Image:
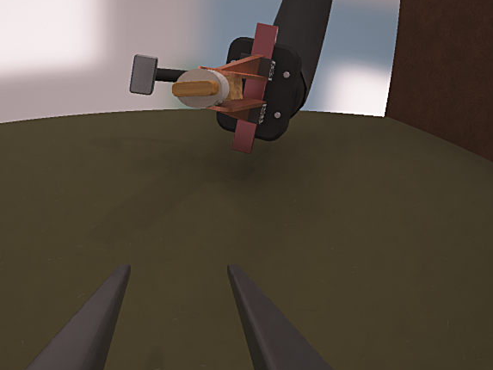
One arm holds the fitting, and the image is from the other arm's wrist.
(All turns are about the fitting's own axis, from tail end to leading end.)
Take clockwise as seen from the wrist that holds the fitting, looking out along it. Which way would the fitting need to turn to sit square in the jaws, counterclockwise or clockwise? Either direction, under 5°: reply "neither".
Counterclockwise
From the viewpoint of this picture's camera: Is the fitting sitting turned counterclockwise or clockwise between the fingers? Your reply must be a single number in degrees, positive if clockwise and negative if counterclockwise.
-13
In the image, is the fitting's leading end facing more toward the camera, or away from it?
Toward
